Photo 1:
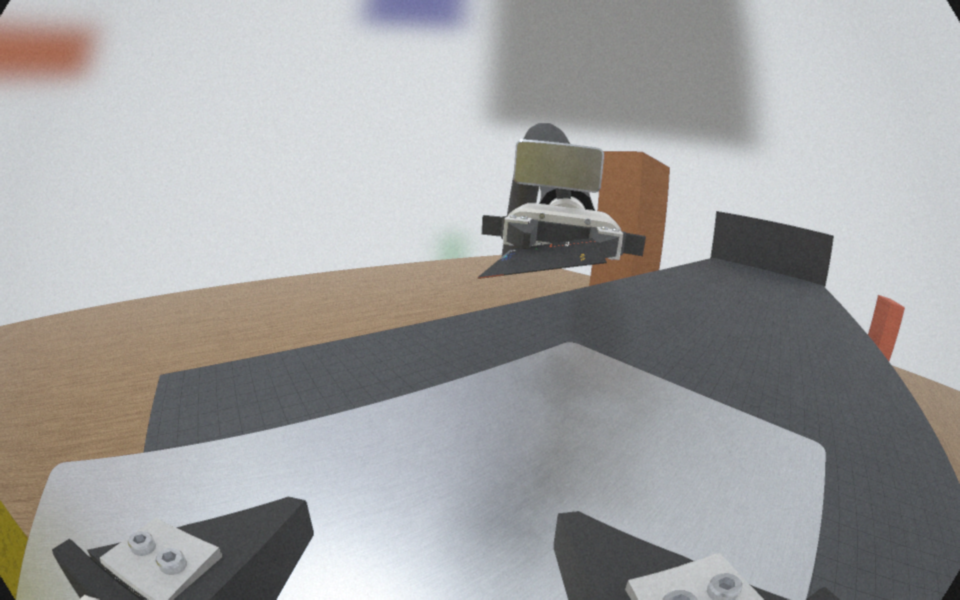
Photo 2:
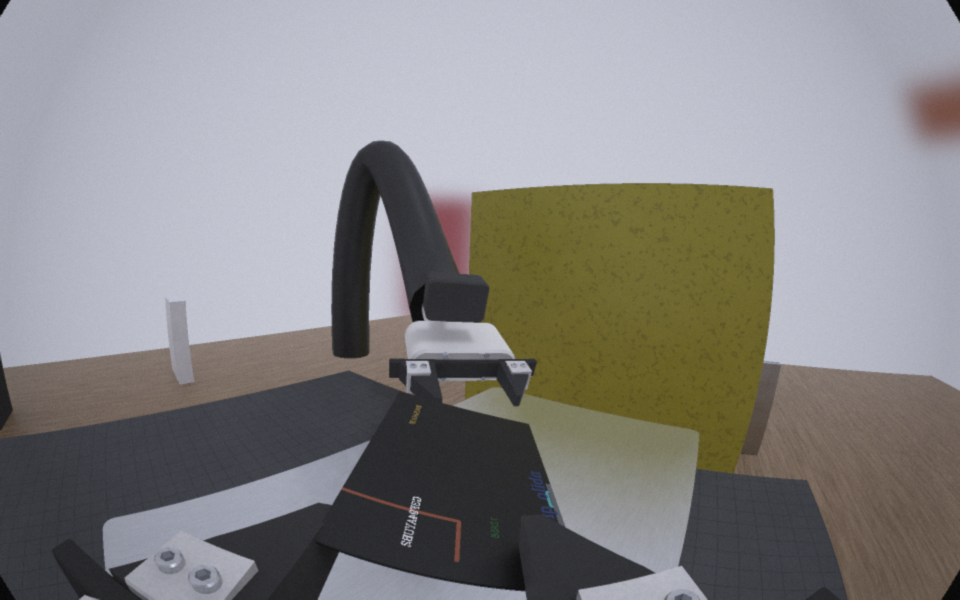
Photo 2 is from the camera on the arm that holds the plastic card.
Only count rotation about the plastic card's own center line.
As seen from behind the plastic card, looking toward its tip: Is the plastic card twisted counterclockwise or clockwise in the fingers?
Clockwise

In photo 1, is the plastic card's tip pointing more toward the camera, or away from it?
Toward

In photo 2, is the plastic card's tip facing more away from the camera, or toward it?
Away

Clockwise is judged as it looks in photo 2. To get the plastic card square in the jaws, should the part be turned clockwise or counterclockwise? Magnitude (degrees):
Counterclockwise, 15°

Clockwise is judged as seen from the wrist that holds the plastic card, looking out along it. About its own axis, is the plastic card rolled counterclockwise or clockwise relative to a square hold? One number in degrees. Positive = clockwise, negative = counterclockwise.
15
